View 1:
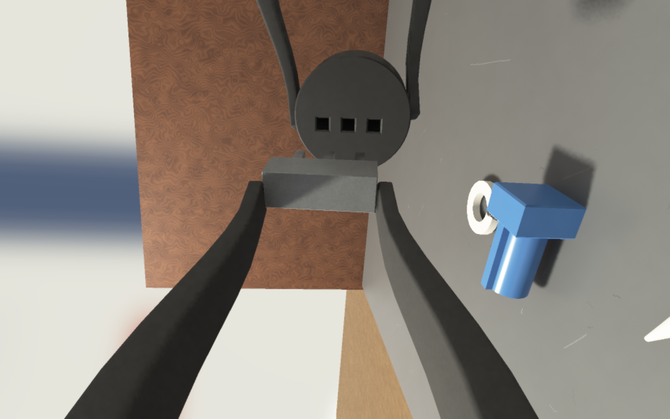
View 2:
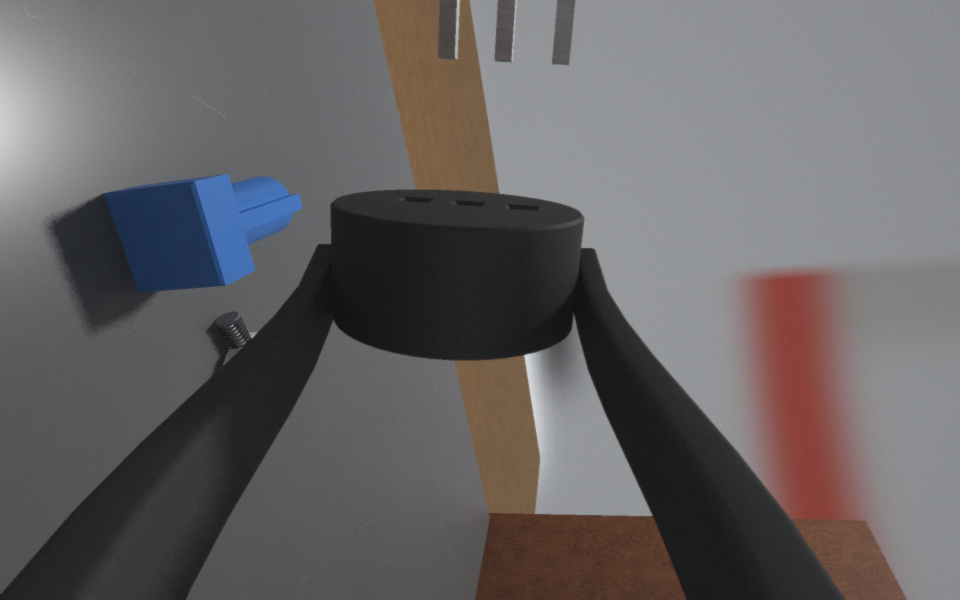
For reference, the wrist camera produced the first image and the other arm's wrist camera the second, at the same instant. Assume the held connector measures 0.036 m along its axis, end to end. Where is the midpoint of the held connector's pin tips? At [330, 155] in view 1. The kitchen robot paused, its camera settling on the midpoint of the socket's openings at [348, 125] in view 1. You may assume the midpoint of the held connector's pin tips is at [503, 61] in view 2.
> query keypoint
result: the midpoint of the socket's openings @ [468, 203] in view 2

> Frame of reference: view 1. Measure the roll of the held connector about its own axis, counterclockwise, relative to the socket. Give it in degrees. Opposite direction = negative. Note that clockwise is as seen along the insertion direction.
0
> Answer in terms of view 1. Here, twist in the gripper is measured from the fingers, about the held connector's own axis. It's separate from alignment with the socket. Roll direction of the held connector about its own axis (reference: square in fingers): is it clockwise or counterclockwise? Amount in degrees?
0°
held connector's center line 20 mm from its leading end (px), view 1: [324, 174]
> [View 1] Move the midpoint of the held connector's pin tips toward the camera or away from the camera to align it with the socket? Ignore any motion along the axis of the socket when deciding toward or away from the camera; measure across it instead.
toward
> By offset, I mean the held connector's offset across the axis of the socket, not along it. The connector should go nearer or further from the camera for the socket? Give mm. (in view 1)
Nearer, 5.6 mm.
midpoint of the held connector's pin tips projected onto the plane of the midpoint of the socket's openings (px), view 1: [336, 134]
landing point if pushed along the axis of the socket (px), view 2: [494, 202]
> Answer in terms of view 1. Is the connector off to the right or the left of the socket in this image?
The left
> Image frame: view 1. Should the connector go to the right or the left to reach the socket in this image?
The right
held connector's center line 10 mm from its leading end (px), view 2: [506, 8]
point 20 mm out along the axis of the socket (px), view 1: [345, 137]
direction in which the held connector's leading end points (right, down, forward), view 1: [0.09, -0.46, 0.88]
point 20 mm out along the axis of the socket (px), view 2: [473, 108]
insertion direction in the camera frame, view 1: [0.09, -0.46, 0.88]
